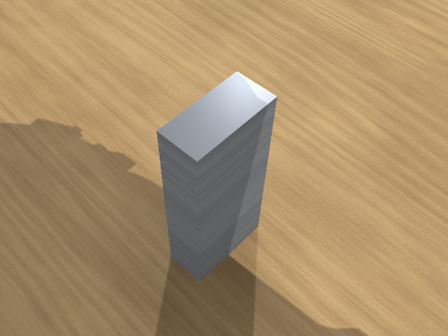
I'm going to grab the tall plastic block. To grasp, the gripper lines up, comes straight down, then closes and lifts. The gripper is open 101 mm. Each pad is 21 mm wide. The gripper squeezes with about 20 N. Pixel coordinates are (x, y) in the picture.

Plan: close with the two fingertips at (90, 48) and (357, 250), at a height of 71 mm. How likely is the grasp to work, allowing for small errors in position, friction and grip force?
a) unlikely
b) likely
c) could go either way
c
